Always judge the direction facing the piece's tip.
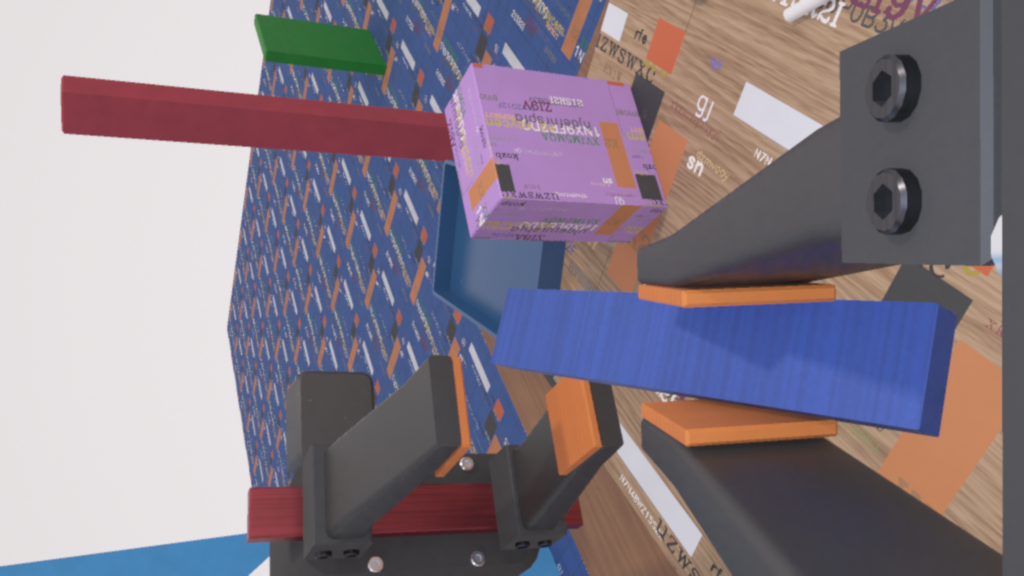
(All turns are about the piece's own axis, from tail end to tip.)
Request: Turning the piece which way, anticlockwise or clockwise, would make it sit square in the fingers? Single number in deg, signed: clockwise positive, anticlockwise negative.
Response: 19.0
